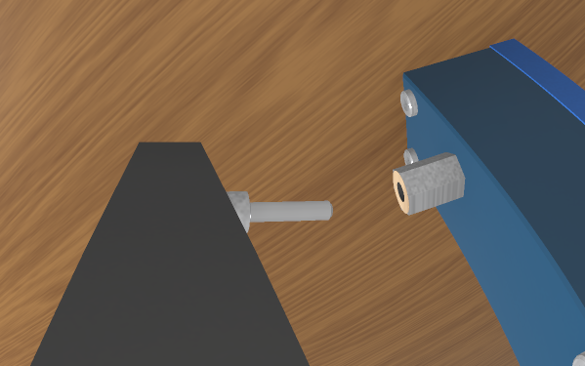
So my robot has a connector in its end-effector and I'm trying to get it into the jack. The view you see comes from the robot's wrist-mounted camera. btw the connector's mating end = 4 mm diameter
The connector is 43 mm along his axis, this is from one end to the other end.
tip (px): (330, 210)
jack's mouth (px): (400, 192)
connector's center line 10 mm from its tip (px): (284, 211)
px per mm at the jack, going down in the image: 4.8
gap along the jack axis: 15.6 mm
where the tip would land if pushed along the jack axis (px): (399, 189)
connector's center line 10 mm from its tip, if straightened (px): (285, 223)

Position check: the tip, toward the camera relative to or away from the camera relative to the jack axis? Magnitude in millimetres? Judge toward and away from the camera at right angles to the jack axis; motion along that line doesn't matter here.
0.9 mm away

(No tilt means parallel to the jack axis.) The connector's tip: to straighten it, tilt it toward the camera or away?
Toward, by 15°.

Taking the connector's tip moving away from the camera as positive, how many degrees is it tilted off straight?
15°

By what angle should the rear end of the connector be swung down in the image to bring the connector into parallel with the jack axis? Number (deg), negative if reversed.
+13
